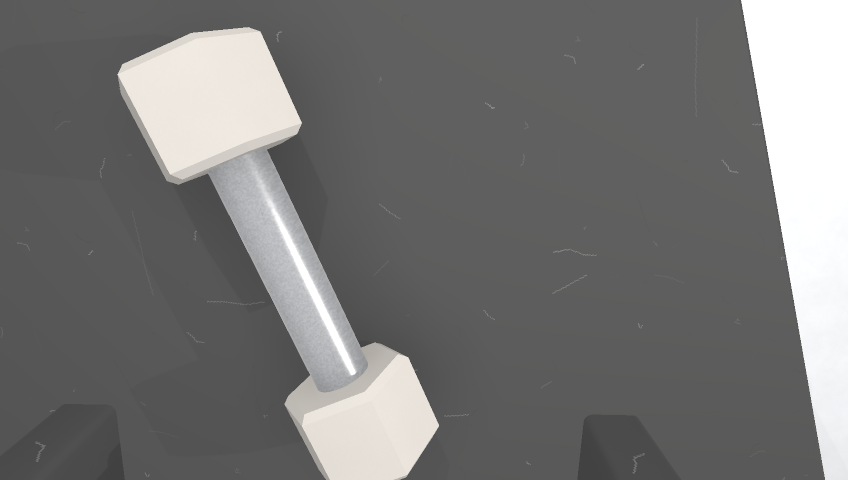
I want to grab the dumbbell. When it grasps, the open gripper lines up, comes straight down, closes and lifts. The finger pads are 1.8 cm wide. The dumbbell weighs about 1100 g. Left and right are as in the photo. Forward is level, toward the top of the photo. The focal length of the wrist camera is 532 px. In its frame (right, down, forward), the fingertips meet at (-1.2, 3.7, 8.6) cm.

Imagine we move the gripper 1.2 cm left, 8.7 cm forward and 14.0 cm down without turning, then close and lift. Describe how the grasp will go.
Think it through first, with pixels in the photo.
Open fingertips: (262, 21) and (455, 26)
Their height above the table: 2.0 cm
Way in: a finger hits the dumbbell at (218, 39).
Answer: A finger hits the dumbbell on the way in.
